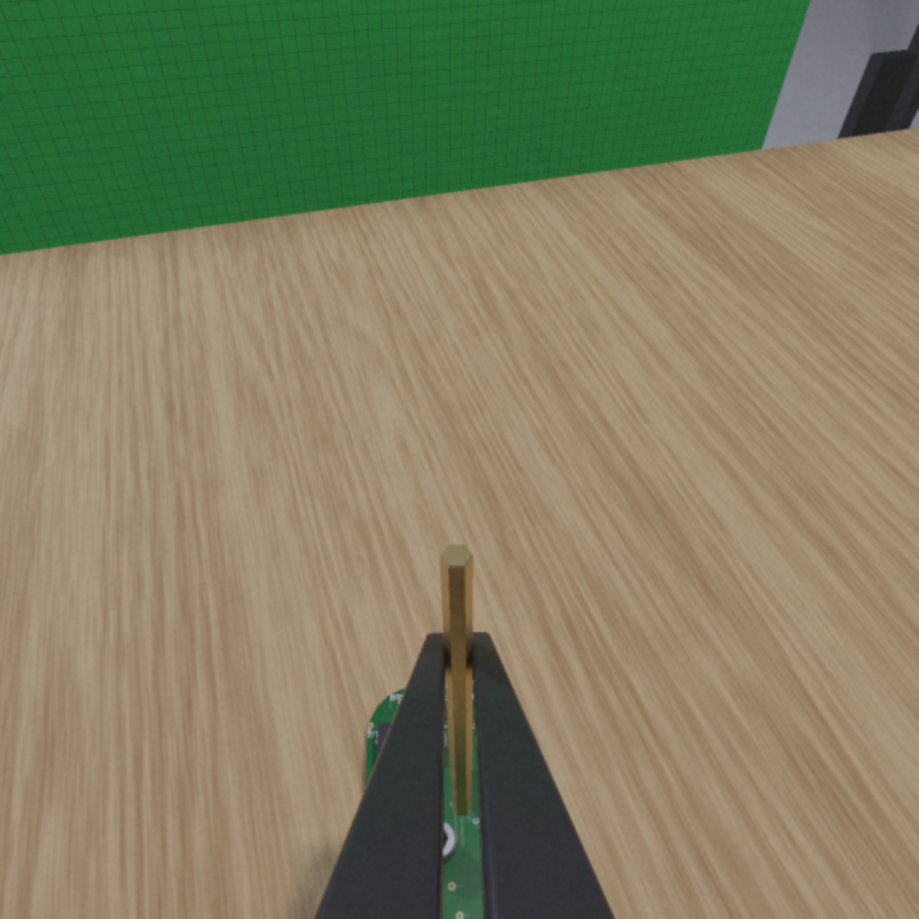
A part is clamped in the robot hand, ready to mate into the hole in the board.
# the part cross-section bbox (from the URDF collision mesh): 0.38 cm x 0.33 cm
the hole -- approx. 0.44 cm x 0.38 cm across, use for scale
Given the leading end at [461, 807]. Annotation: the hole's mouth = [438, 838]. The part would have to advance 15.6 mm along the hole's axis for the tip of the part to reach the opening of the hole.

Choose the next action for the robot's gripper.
Twist the part 2° anticlockwise, as seen from its back end. Move the part 5 mm to the left and 2 mm nearer to the camera. Then guide it straight in.

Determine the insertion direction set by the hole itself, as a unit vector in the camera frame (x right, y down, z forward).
[-0.03, 0.68, 0.73]

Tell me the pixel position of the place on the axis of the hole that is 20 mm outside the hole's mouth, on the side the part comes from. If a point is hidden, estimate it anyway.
[437, 808]

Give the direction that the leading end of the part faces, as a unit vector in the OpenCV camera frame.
[0.00, 0.71, 0.71]

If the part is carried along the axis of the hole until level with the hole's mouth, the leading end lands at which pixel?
[460, 831]
